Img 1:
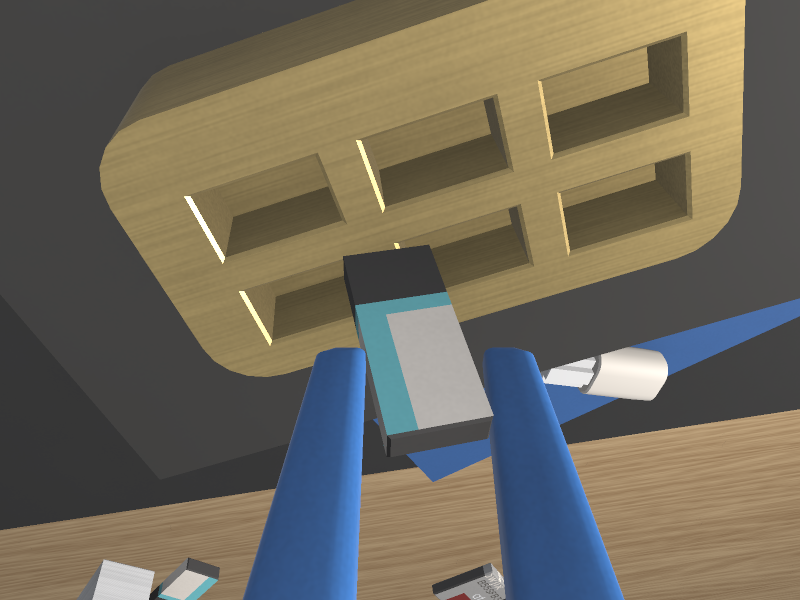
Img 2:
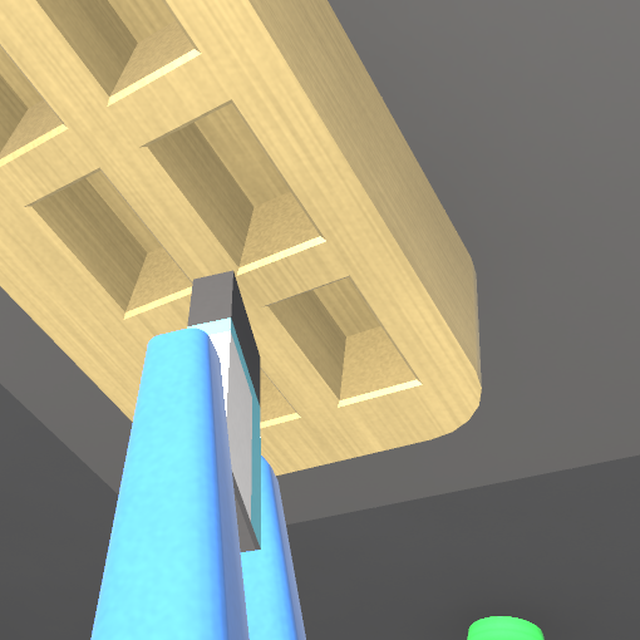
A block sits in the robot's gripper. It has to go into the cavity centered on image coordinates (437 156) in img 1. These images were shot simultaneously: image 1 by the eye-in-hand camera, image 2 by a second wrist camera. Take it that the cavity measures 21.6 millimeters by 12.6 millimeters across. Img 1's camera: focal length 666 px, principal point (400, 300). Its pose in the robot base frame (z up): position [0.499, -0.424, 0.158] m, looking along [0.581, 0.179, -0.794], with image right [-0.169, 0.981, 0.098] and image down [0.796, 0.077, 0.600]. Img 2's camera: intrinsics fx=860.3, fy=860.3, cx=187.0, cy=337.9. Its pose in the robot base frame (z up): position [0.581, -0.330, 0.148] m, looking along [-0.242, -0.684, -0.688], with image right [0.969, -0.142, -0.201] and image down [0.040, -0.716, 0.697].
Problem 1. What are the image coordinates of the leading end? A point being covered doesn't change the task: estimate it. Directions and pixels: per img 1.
(385, 260)
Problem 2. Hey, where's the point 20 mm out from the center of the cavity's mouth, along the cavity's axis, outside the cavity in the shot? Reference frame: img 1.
(457, 218)
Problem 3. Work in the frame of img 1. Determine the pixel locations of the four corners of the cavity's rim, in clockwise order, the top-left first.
(361, 142), (493, 98), (509, 169), (385, 208)
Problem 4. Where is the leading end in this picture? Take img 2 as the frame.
(227, 317)
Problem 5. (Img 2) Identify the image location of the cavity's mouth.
(112, 249)
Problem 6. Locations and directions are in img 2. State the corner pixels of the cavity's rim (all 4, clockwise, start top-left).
(29, 208), (99, 173), (192, 288), (124, 315)
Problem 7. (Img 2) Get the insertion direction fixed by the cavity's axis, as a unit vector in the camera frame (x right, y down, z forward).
[0.20, -0.70, 0.69]
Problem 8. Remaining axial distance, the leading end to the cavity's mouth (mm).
6.3 mm
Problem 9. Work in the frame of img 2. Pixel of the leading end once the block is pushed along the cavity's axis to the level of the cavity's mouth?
(235, 286)
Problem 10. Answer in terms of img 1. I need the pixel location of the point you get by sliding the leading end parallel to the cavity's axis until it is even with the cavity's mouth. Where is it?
(382, 240)
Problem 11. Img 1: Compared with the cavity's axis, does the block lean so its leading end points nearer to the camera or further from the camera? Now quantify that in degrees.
Nearer, 12°
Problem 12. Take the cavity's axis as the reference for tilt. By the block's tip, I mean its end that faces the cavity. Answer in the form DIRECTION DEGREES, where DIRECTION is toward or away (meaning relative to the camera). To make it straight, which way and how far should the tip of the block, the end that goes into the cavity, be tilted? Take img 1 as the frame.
away 12
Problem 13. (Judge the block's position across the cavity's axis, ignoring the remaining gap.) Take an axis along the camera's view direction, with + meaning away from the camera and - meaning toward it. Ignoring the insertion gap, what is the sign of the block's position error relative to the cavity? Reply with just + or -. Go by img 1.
+
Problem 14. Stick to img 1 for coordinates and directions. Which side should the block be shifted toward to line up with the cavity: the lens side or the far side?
the lens side
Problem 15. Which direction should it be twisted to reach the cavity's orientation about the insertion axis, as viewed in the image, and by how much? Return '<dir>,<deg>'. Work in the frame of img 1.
counterclockwise,17
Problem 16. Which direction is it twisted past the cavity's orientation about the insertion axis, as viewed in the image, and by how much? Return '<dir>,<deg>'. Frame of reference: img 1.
clockwise,17
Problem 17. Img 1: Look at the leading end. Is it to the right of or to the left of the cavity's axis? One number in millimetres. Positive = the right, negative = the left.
-12.0
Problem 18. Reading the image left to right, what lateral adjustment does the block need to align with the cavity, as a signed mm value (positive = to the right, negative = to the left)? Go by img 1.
+12.0 mm
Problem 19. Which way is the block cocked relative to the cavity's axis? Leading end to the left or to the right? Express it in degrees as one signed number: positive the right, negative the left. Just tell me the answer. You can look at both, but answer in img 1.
-5
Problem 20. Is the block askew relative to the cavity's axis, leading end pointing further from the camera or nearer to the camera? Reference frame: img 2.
Further
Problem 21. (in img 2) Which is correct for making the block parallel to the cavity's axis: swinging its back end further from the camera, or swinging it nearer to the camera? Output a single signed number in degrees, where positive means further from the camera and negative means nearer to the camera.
12
